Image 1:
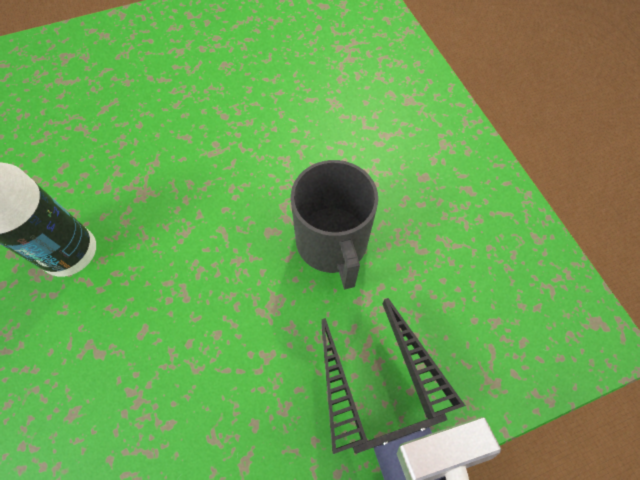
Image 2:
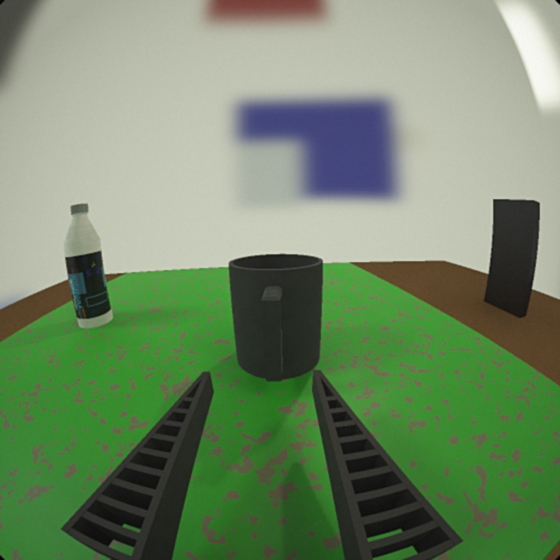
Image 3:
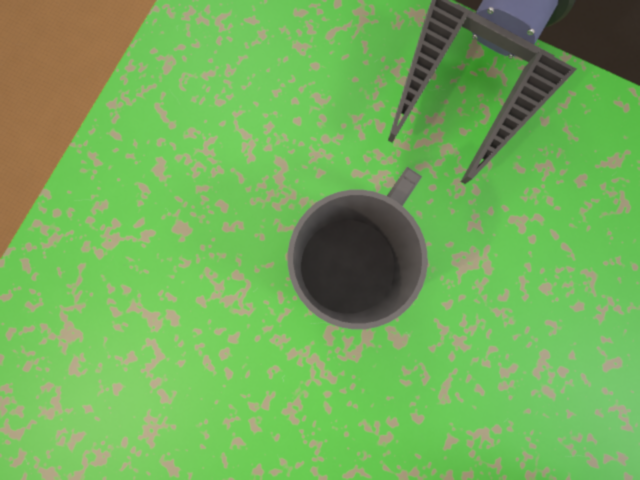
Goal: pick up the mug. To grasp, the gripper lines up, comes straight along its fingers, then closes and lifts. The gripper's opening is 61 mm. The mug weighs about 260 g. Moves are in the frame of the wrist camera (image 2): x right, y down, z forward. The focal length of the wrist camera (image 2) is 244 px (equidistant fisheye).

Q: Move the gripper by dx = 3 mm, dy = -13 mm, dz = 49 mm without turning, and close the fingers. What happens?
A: It's held firmly, and lifts cleanly.

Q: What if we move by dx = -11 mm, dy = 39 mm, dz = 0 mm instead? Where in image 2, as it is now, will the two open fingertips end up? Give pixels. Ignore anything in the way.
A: (201, 431) and (293, 433)

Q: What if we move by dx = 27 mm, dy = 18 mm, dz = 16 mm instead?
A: (259, 397) and (347, 392)

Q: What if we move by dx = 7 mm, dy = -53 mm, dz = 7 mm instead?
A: (223, 295) and (325, 292)

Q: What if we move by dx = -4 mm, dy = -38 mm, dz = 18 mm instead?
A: (209, 318) and (303, 316)

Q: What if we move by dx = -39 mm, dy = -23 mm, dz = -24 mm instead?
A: (132, 351) and (239, 356)

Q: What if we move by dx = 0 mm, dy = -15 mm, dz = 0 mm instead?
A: (210, 359) and (313, 357)

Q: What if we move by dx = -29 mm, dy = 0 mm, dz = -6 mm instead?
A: (165, 381) and (263, 385)

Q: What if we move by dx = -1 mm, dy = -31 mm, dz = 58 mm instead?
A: (228, 318) and (303, 316)
